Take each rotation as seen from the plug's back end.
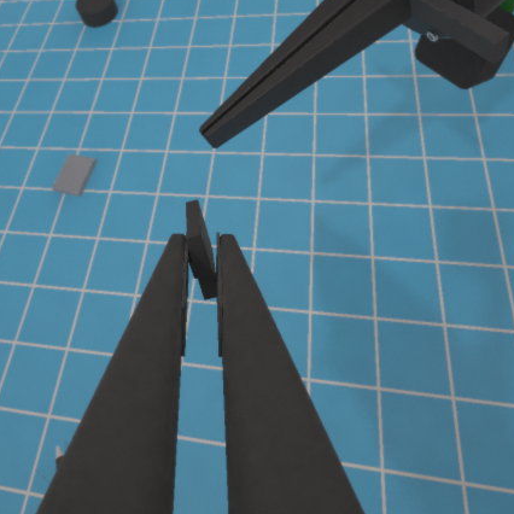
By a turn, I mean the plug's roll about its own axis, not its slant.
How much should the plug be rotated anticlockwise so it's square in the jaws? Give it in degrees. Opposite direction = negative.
-15.1

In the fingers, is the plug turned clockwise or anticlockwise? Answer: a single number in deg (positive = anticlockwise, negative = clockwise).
+15.1
